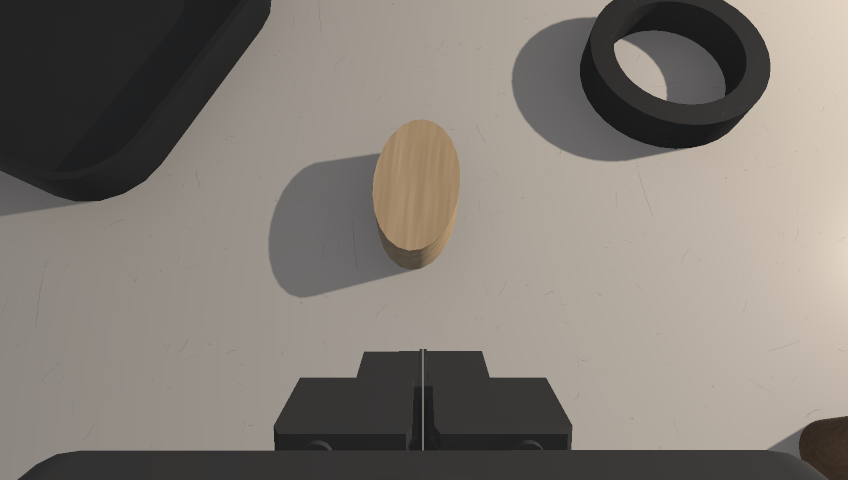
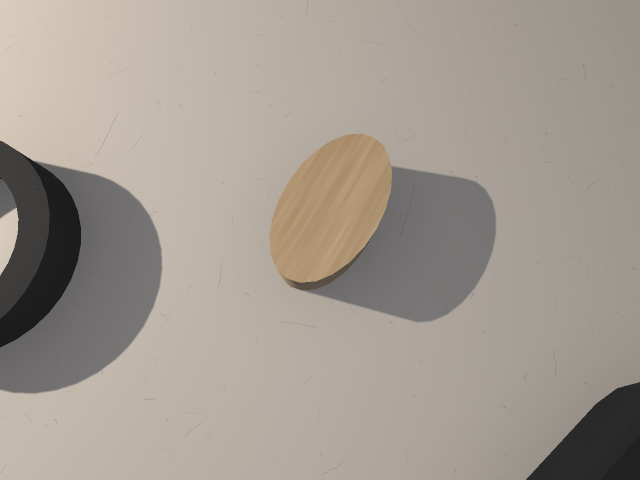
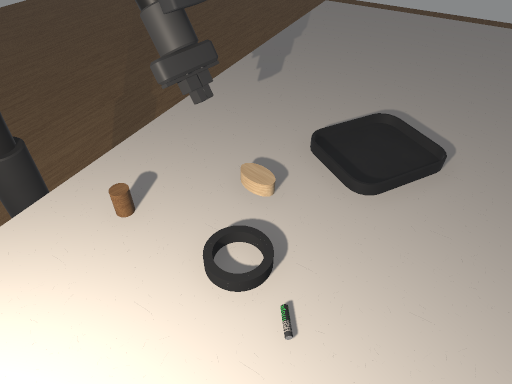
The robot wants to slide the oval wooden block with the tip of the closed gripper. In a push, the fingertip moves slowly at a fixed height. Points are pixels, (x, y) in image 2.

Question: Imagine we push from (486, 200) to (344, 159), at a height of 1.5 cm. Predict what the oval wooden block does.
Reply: It slides, and turns counterclockwise by about 45° (seen from above).
